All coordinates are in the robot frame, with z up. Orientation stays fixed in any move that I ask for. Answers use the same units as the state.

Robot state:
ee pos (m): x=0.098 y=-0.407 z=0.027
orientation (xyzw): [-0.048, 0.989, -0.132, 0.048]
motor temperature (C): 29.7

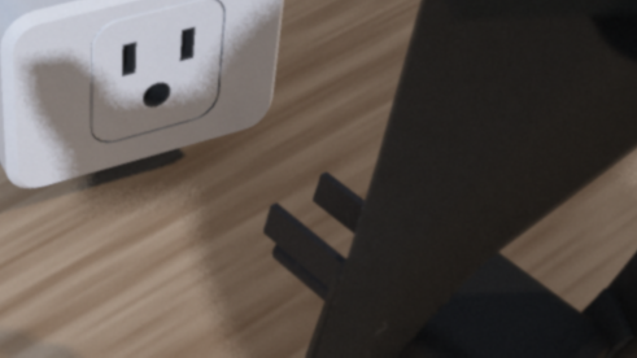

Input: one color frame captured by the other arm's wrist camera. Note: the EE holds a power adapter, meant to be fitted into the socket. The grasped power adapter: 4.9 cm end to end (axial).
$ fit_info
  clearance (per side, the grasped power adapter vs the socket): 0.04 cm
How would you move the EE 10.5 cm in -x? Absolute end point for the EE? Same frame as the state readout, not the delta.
x=-0.007 y=-0.407 z=0.027
